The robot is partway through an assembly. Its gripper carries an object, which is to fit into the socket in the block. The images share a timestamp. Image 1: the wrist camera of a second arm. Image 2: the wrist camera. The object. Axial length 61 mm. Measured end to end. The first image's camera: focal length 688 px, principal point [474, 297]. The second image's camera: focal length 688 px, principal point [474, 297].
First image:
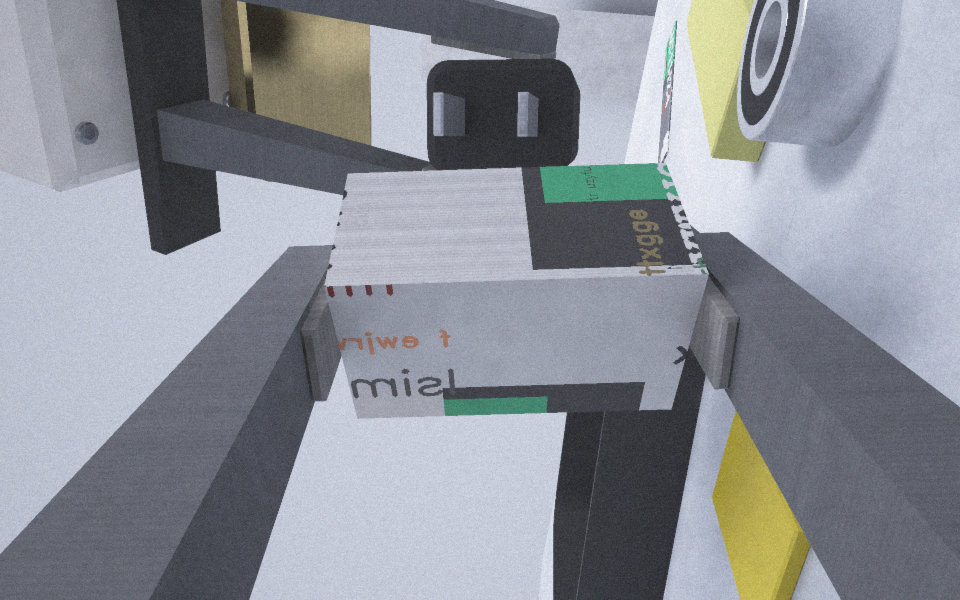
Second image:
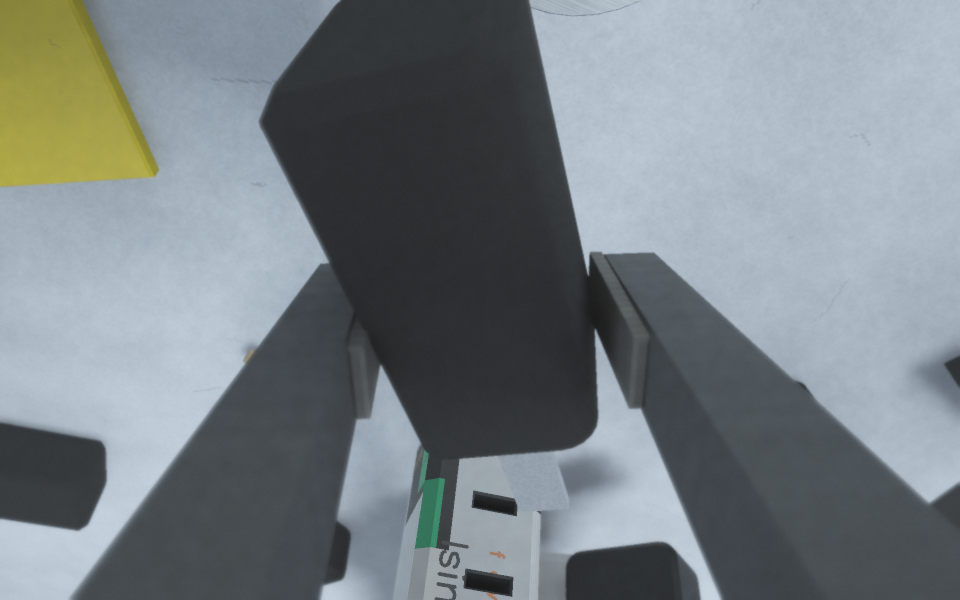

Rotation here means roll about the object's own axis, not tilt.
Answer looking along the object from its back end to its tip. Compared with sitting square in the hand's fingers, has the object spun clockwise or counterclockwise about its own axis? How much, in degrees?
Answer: 8 degrees clockwise
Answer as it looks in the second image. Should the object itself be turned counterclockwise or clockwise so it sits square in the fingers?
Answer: Counterclockwise
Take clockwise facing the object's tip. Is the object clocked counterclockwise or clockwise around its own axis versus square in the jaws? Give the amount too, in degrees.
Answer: 8 degrees counterclockwise
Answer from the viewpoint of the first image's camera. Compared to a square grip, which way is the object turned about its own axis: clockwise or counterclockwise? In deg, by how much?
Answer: 8 degrees counterclockwise
